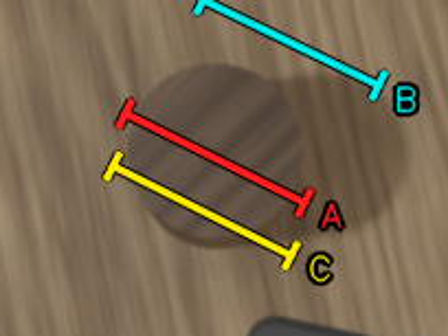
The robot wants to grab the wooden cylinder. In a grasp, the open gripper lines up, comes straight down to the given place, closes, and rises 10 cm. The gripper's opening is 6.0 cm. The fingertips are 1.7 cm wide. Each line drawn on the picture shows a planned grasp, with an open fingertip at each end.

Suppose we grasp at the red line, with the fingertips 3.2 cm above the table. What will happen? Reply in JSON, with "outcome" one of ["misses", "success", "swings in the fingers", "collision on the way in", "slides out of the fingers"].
{"outcome": "success"}
